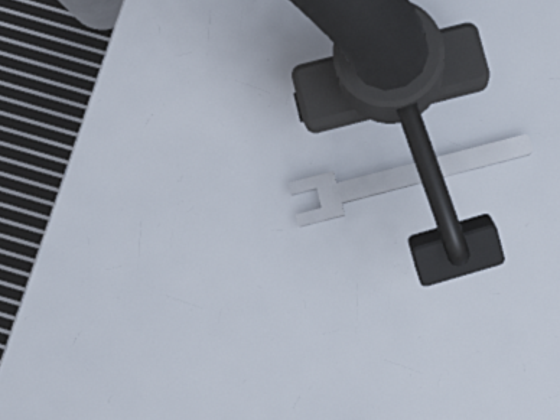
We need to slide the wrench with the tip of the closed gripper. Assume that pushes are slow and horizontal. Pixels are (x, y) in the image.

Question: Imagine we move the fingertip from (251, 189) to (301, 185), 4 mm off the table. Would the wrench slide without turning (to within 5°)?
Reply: Yes.
